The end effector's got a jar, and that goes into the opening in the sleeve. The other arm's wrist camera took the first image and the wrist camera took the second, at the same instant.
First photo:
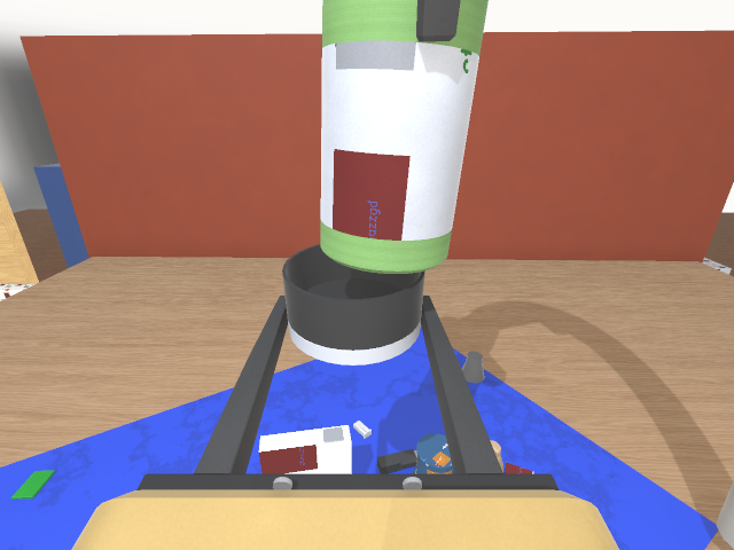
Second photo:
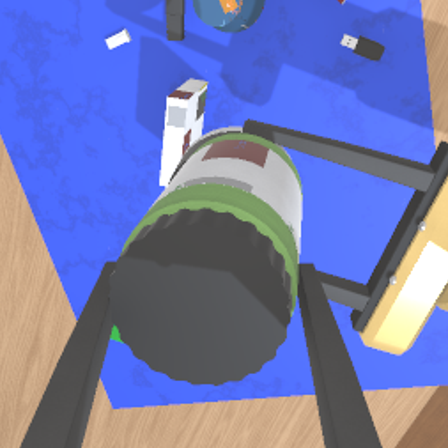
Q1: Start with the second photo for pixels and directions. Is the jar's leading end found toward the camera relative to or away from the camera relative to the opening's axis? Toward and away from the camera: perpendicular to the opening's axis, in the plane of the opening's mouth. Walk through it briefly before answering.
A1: The second photo: leading end at (240, 193), opening at (230, 211)
The first photo: leading end at (383, 250), opening at (353, 265)
Let g be the gap along the axis, d the offset away from the second photo's camera, and s the offset to the right in the second photo
s ≈ 2.7 mm
In the second photo it looks -8.9 mm out along the axis: 0.41 g + 0.91 d - 0.01 s = -8.9
In the first photo it looks 6.5 mm out along the axis: 0.91 g - 0.03 d - 0.42 s = 6.5
Solving: g = 7.9 mm, d = -13.3 mm
Answer: toward
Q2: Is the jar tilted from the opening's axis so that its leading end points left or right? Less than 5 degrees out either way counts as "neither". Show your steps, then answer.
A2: Leading end at (240, 193)
50 mm back along its center line: (225, 234)
If it were straight, that would be at (229, 242)
The difference has a component of 6.0 px left
At about 2.6 px/mm, that's 6.0 / 2.6 = 2.3 mm
Its tail end leans asin(2.3 / 50) = 3° that way, so its leading end points right
Answer: neither
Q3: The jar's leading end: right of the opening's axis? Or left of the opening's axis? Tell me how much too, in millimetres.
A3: right, 2.7 mm
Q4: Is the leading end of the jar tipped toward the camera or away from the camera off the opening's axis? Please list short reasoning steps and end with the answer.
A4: Leading end at (240, 193)
50 mm back along its center line: (225, 234)
If it were straight, that would be at (229, 242)
The difference has a component of 6.8 px toward the camera
At about 2.32 px/mm, that's 6.8 / 2.32 = 2.9 mm
Its tail end leans asin(2.9 / 50) = 3° that way, so its leading end points away from the camera
Answer: away
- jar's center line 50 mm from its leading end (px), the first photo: (393, 132)
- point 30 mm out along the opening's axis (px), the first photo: (353, 202)
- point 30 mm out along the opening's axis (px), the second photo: (223, 238)
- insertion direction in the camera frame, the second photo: [0.12, -0.46, 0.88]
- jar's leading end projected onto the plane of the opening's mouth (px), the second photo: (241, 187)
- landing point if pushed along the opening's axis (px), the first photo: (383, 266)
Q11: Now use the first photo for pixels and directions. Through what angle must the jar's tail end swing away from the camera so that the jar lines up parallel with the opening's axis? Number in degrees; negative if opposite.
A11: -3
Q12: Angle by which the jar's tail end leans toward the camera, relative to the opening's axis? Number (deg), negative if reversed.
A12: -3
